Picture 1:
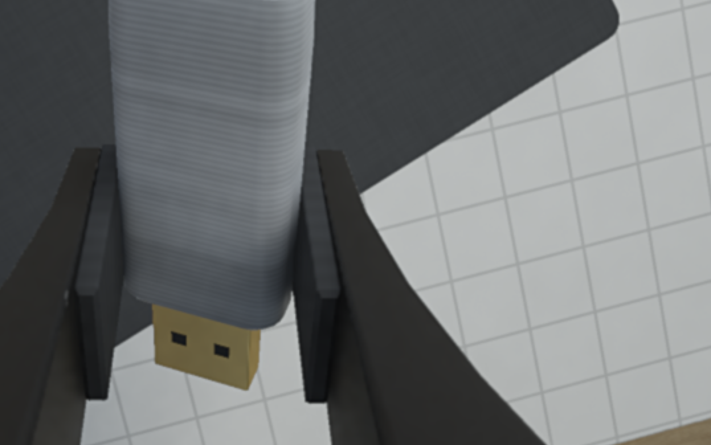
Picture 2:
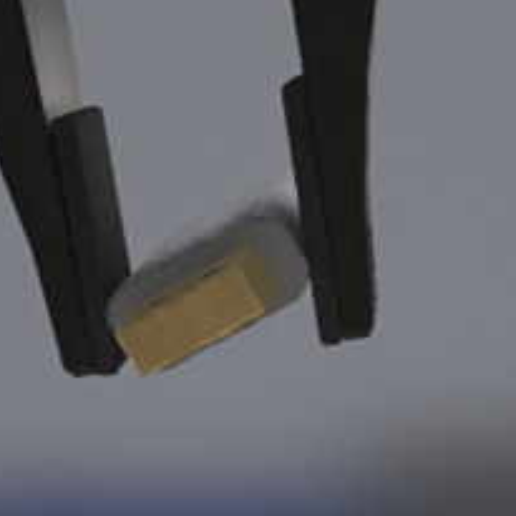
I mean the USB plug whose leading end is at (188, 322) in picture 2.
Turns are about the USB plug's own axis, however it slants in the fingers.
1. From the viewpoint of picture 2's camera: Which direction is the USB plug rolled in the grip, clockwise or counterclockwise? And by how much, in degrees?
20.5° counterclockwise
